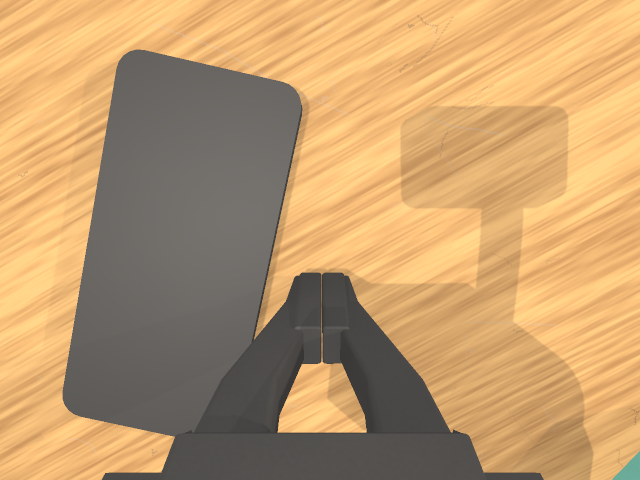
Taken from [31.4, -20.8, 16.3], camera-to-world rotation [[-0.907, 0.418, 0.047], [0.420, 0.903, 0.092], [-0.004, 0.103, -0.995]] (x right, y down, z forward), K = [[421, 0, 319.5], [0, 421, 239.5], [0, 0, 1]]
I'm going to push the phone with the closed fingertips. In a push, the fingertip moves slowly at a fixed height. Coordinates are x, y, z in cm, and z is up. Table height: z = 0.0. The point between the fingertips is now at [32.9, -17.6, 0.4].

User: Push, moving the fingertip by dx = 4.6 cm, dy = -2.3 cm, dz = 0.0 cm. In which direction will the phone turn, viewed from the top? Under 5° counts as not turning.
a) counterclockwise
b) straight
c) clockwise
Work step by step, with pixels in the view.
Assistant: The push goes from [321, 288] to [188, 283].
In the view, it goes mostly left.
The center of mass is at [181, 254].
The push's line passes below the center of mass.
Pushing left, below the center of mass, turns it clockwise.
Answer: c
